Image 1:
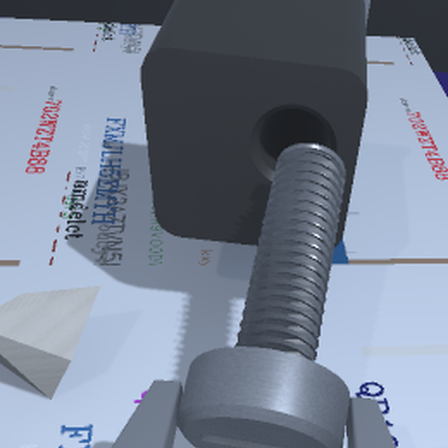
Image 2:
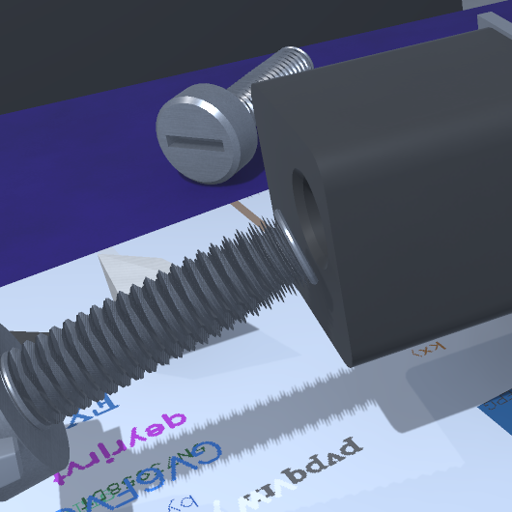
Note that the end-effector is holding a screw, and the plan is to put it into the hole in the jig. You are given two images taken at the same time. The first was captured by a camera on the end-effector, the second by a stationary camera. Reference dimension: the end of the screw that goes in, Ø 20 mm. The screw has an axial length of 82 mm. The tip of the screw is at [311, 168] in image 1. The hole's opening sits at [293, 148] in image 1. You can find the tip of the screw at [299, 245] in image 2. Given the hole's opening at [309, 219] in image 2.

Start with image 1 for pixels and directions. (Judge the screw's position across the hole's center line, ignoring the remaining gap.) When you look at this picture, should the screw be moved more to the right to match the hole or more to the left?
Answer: left
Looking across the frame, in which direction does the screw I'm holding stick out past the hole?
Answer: To the right.
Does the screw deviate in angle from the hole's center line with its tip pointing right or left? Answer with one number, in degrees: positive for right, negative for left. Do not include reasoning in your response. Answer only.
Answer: 4
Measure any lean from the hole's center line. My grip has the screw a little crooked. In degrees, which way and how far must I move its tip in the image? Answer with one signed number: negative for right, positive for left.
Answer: 4°
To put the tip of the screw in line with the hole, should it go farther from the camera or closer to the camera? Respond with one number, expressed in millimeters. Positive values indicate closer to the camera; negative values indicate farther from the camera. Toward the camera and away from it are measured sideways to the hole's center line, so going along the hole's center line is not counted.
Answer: 3
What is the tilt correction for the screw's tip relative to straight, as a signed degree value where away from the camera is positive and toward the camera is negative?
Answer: +16°
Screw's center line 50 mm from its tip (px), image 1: [281, 322]
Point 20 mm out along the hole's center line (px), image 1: [288, 188]
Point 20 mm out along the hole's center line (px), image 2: [224, 243]
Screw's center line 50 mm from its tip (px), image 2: [96, 353]
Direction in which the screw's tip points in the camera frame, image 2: [0.87, -0.47, 0.13]
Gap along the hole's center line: 5 mm
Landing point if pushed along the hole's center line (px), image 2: [318, 239]
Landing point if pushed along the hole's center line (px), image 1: [312, 159]
